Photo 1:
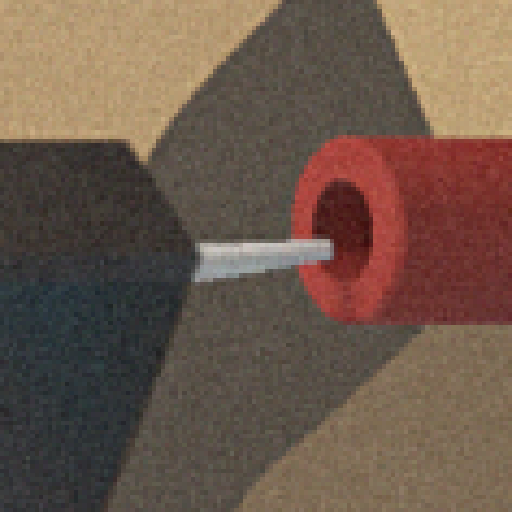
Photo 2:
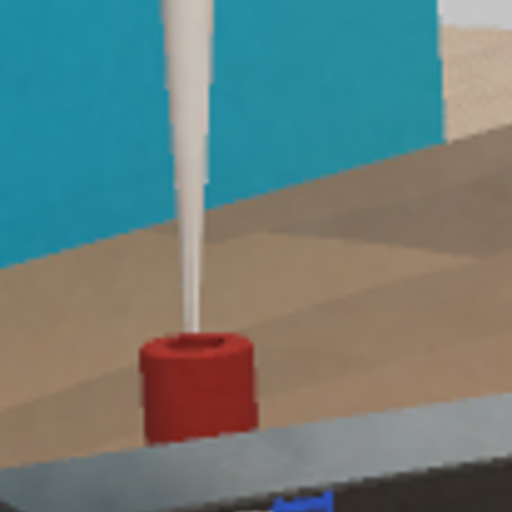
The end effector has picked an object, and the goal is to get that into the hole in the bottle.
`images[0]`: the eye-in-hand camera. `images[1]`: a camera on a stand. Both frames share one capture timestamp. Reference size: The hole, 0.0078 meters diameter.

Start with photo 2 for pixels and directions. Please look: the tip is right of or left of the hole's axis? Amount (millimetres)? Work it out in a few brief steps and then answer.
Tip at (191, 332), hole at (195, 343)
Gap along the axis ≈ 1.1 mm
Pushed straight in, it lands at (192, 341)
Its miss has a component of 2.9 px left
Scale that way ≈ 8.16 px/mm
Offset = 2.9 / 8.16 = 0.4 mm
So: left, 0.4 mm

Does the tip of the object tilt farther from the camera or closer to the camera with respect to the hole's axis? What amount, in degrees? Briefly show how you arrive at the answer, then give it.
If it were straight, the object would be seen about 79° from end-on
It's seen about 86° from end-on
Its rear end leans 86 - 79 = 7° farther from the camera, so its tip points closer to the camera
So: closer, 7°

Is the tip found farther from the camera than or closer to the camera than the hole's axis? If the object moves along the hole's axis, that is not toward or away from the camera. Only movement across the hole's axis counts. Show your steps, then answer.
Photo 2: tip at (191, 332), hole at (195, 343)
Photo 1: tip at (327, 249), hole at (342, 230)
Let g be the gap along the axis, d the offset away from photo 2's camera, and s the offset to the right in photo 2
s ≈ -0.4 mm
In photo 2 it looks 1.4 mm out along the axis: 0.98 g + 0.2 d = 1.4
In photo 1 it looks 1.4 mm across the axis (down is positive): 0.97 d - 0.26 s = 1.4
Solving: g = 1.2 mm, d = 1.3 mm
So: farther
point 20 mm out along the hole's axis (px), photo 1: (72, 230)
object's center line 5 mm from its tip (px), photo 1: (257, 257)
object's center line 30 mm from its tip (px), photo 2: (188, 88)
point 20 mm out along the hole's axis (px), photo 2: (183, 183)
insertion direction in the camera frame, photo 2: [0.04, 0.96, 0.27]
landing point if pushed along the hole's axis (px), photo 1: (342, 249)

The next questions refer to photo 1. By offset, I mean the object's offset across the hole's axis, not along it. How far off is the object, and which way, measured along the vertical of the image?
1.4 mm toward the bottom

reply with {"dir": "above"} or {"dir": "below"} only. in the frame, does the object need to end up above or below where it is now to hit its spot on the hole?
{"dir": "above"}
